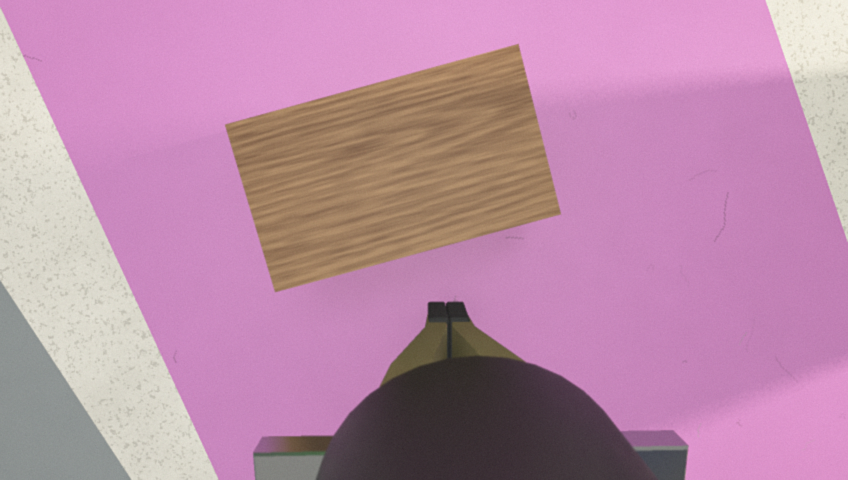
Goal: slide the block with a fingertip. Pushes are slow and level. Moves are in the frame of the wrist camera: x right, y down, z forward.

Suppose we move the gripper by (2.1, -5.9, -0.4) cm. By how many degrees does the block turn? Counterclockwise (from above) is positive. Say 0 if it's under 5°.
30

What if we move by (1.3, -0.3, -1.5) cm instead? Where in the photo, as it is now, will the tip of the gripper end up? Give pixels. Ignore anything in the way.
(485, 333)
